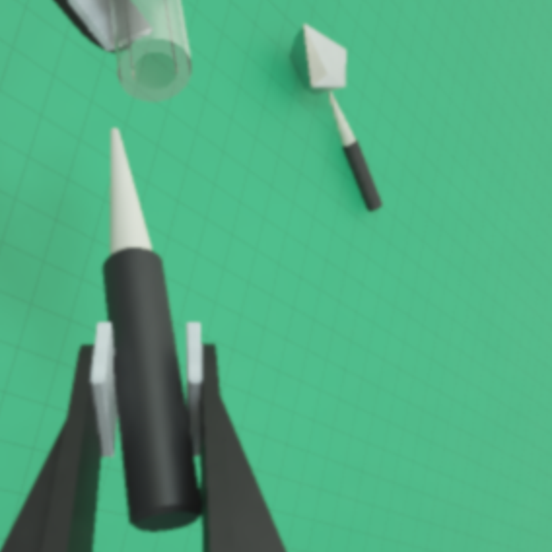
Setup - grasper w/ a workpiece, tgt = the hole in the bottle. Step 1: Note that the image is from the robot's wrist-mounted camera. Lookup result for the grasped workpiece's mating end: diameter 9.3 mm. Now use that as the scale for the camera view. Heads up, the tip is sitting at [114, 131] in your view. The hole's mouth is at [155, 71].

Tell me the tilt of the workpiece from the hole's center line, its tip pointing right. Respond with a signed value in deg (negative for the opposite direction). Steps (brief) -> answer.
Tip at [114, 131]
50 mm back along its center line: [137, 303]
If it were straight, that would be at [133, 316]
The difference has a component of 6.0 px right
At about 4.95 px/mm, that's 6.0 / 4.95 = 1.2 mm
Its back end leans asin(1.2 / 50) = 1° that way, so its tip points left
Answer: -1
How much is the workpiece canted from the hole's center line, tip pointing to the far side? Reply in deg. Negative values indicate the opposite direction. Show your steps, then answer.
If it were straight, the workpiece would be seen about 45° from end-on
It's seen about 40° from end-on
Its back end leans 45 - 40 = 5° to the near side, so its tip points to the far side
Answer: 5
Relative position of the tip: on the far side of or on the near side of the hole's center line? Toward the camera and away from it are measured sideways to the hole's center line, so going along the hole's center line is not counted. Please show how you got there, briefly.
Tip at [114, 131], hole at [155, 71]
Gap along the axis ≈ 7.0 mm
Pushed straight in, it lands at [112, 109]
Its miss has a component of 32.6 px to the far side
Scale that way ≈ 3.51 px/mm
Offset = 32.6 / 3.51 = 9.3 mm
Answer: far side
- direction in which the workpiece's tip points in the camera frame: [-0.15, -0.87, 0.46]
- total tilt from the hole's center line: 5 degrees
